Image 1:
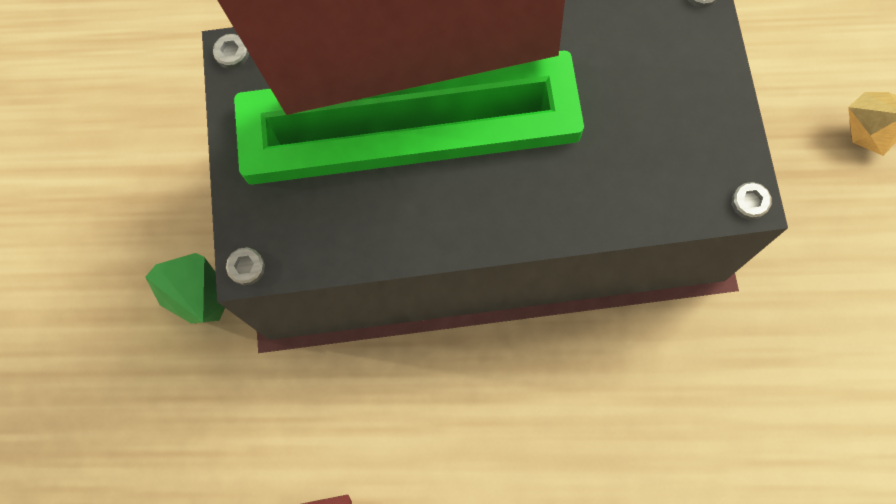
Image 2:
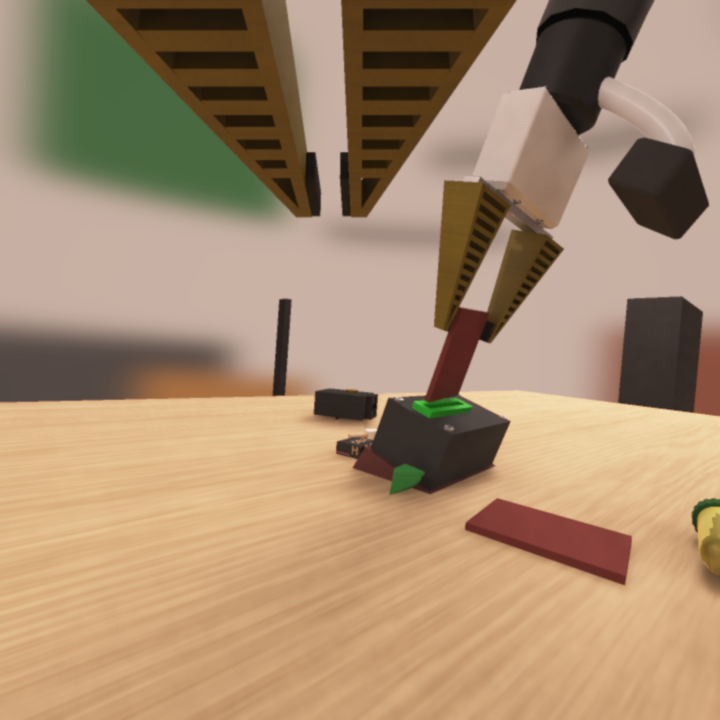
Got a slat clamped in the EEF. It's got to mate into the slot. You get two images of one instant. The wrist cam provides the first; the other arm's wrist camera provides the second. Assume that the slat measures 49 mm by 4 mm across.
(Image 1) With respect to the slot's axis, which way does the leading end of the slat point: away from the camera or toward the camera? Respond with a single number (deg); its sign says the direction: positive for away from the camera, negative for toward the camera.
0
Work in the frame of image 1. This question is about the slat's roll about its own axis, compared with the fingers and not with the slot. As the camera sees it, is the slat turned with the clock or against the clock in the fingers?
against
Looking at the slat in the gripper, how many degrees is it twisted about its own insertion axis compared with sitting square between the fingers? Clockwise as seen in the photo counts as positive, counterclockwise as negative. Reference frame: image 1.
-11°
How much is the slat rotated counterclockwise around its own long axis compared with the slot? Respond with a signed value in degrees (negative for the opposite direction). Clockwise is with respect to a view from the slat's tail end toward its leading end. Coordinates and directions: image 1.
4
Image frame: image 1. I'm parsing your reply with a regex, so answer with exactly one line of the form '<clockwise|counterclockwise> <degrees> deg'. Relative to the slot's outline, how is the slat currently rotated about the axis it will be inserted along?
counterclockwise 4 deg
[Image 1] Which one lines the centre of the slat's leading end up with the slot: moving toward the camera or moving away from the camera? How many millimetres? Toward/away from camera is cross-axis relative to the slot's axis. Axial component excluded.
5.4 mm toward
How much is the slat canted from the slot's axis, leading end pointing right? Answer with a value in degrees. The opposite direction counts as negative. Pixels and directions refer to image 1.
2
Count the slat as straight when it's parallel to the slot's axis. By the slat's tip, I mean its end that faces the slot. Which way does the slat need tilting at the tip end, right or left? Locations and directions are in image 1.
Left
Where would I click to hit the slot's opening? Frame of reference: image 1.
(407,112)
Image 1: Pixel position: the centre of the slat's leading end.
(420,76)
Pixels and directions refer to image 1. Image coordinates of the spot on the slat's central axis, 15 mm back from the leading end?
(410,34)
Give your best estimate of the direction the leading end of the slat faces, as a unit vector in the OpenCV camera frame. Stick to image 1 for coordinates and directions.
[0.07, 0.26, 0.96]
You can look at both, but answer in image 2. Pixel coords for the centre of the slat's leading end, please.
(442,397)
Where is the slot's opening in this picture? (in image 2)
(445,404)
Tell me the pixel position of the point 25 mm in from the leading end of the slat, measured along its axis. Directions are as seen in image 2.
(453,366)
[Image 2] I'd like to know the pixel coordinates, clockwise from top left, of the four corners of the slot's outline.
(423,404), (458,400), (464,404), (430,408)
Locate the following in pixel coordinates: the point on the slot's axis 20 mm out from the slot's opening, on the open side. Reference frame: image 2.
(454,379)
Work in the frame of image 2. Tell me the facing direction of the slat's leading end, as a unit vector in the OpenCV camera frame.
[-0.28, 0.93, 0.25]
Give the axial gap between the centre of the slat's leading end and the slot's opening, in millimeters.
2.4
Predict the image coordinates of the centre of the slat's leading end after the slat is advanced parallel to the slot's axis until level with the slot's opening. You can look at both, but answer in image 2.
(441,400)
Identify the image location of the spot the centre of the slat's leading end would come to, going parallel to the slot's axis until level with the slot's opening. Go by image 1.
(420,82)
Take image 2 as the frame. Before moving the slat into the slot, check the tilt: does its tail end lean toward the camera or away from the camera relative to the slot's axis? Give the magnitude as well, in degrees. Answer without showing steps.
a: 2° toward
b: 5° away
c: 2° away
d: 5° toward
a
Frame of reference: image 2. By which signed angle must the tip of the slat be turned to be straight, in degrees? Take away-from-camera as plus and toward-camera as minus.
-2°
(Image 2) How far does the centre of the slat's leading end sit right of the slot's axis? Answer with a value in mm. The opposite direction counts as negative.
-3.6
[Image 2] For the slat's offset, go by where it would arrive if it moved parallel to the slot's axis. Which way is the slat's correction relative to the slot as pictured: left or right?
Right
